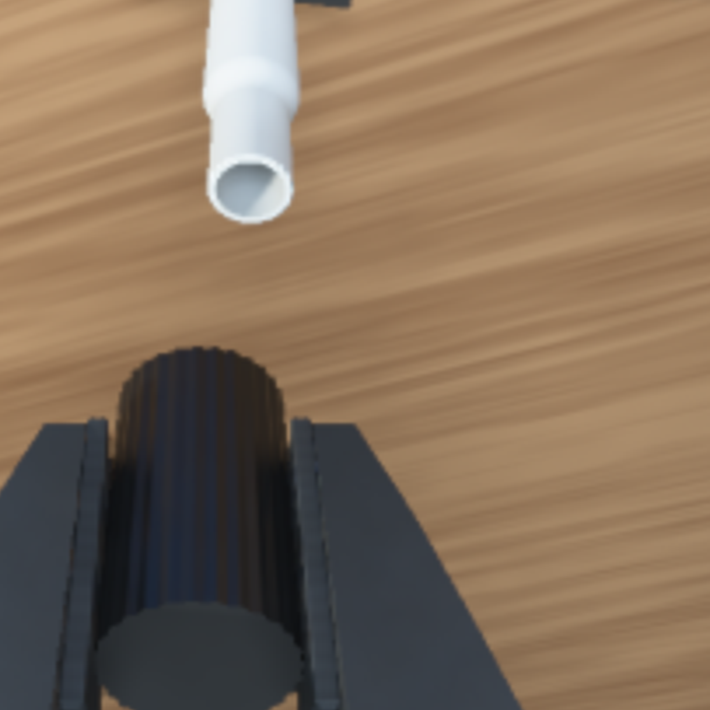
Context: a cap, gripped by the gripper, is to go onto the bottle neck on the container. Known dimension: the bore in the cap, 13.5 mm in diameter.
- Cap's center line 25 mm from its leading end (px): (198, 656)
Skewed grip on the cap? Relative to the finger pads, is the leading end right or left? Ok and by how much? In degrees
Right, 1 degree
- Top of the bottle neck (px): (250, 190)
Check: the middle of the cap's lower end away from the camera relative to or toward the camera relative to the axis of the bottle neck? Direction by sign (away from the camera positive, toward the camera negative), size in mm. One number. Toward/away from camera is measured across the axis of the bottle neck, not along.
-4.4
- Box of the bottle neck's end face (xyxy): [207, 155, 293, 223]
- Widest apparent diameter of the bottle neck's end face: 85 px
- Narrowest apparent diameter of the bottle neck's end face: 68 px
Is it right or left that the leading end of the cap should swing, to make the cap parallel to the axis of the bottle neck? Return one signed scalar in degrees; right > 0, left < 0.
2
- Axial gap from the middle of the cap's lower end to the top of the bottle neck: 41.3 mm
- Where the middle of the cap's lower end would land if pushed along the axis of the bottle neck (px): (215, 164)
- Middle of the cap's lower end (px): (201, 406)
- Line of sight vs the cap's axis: 50 degrees
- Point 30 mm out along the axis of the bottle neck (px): (248, 354)
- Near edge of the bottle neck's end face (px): (251, 155)
